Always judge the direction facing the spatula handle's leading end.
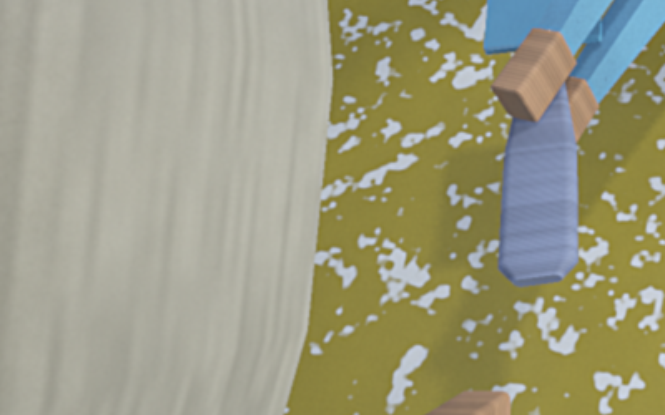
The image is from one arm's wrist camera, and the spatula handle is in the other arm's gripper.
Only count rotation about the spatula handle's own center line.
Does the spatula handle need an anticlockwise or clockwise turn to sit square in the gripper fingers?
Anticlockwise

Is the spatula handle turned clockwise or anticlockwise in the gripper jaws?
Clockwise
